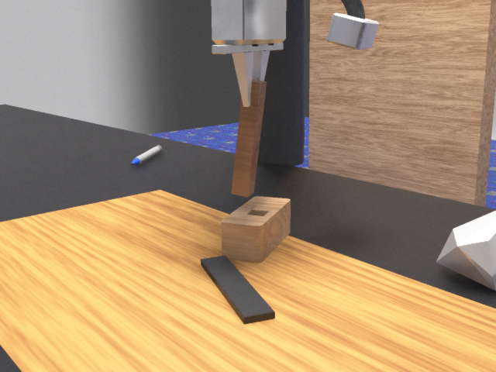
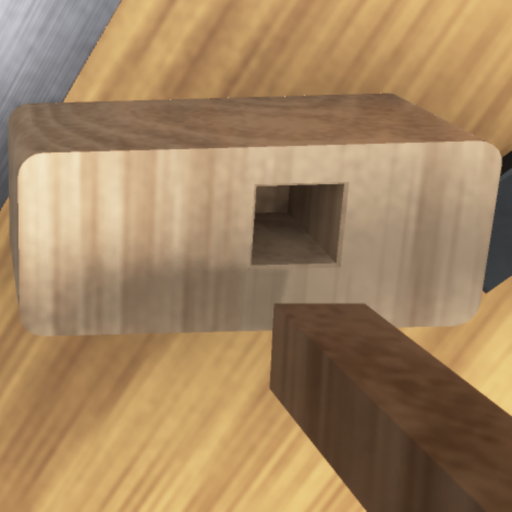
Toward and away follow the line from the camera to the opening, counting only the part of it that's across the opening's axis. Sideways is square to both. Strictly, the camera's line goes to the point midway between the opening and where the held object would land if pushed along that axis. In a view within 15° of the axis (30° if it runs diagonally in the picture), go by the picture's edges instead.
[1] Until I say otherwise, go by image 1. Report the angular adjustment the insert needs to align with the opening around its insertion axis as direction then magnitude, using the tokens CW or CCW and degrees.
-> CCW 2

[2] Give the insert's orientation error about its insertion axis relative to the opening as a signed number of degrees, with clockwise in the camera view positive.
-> 2°

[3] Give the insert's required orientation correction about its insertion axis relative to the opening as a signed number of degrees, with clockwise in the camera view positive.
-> -2°

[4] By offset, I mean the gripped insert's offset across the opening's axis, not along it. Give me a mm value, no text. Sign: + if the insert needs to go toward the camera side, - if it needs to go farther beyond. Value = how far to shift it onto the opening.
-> 7.0

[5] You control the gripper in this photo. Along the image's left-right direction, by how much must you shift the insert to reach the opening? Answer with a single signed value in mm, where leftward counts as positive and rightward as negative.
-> -12.5 mm

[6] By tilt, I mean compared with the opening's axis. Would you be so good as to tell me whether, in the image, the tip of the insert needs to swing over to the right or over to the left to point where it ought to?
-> It needs to swing 7° over to the right.

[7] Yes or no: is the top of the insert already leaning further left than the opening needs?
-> no

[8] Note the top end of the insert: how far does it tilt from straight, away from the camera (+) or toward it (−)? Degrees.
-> -4°
